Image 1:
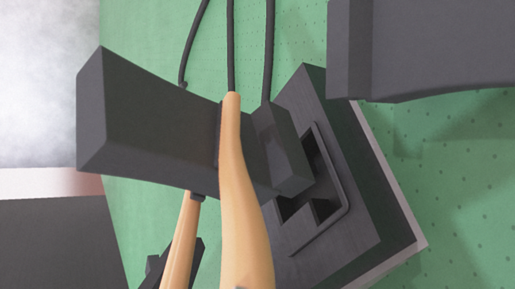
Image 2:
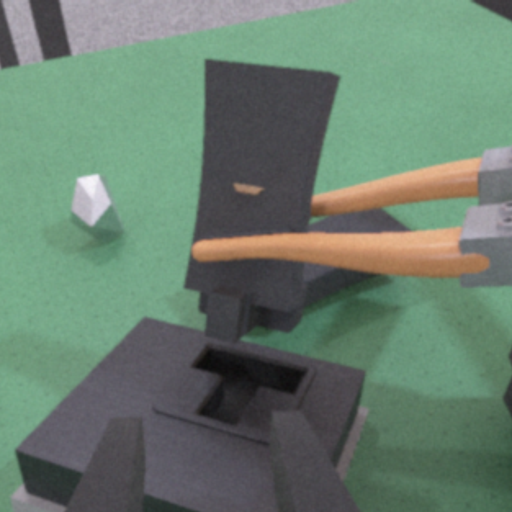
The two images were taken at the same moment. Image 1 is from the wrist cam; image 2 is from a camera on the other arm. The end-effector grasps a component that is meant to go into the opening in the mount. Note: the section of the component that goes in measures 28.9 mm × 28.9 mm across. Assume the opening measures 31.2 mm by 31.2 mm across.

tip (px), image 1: x=272, y=168
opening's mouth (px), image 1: x=299, y=189
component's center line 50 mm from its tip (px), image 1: x=145, y=124
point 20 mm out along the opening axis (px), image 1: x=252, y=186
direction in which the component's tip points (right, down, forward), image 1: [0.68, 0.27, 0.68]
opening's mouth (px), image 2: x=237, y=385
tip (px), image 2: x=238, y=326
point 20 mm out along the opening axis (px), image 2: x=240, y=326
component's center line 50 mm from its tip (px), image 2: x=263, y=136
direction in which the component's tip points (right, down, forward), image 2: [-0.12, 0.91, 0.41]
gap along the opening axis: 15 mm
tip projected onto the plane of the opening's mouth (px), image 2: x=236, y=369
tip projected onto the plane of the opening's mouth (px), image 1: x=307, y=171
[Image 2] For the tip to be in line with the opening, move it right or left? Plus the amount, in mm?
0 mm
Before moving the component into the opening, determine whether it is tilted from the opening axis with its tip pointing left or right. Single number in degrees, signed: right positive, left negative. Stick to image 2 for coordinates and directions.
-5
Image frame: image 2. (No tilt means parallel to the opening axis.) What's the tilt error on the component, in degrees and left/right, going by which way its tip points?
5° left
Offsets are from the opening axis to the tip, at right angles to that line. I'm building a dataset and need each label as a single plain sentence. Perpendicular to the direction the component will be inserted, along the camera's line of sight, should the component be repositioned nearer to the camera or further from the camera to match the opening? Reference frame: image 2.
It should be repositioned nearer to the camera.
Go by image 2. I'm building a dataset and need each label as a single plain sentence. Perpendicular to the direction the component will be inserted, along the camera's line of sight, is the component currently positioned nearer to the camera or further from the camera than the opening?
It is positioned further from the camera.
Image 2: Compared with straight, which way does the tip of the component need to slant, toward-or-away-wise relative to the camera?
Away from the camera
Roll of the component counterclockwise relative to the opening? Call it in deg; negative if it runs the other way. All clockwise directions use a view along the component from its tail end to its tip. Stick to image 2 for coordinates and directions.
0
